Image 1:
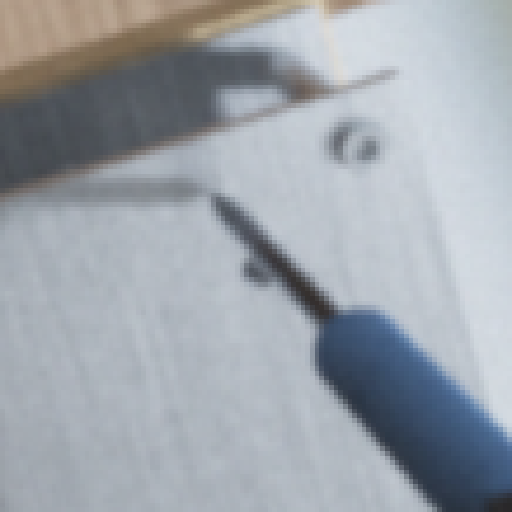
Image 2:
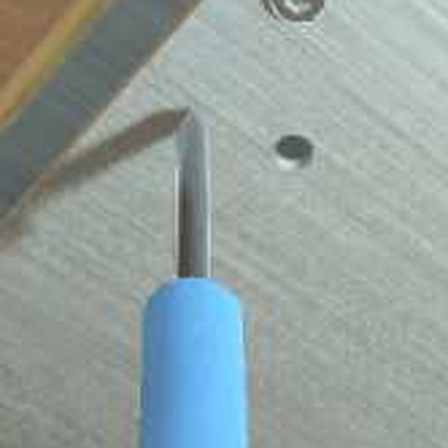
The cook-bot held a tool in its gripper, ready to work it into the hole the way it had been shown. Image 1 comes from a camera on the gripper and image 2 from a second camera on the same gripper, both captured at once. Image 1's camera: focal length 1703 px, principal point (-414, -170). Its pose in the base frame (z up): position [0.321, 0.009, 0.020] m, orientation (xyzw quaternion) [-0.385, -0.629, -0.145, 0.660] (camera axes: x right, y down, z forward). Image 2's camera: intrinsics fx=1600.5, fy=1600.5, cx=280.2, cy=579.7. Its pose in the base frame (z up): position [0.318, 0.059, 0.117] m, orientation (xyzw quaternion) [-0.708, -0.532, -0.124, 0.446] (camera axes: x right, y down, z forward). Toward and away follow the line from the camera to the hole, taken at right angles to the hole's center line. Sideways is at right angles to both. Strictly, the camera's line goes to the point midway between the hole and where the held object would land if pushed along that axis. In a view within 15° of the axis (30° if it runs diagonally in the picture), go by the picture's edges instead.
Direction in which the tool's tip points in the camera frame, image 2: [-0.04, -0.73, 0.68]
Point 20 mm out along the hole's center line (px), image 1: (346, 382)
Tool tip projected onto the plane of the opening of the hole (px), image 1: (211, 192)
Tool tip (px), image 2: (192, 110)
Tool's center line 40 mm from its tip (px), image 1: (423, 420)
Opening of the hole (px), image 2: (293, 152)
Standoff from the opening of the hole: 0.2 mm
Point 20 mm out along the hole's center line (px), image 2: (295, 292)
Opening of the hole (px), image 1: (260, 271)
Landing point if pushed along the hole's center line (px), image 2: (192, 109)
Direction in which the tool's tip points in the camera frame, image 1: [-0.03, -0.22, 0.98]

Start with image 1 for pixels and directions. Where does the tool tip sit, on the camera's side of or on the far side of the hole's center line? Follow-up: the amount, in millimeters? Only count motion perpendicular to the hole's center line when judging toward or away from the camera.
Camera's side, 10.0 mm

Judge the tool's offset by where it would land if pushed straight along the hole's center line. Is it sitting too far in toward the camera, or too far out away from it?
Too far in toward the camera
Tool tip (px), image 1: (211, 193)

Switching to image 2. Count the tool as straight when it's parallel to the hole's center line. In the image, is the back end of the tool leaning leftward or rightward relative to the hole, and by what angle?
Rightward, 2°

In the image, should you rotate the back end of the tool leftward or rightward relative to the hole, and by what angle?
Leftward, 2°
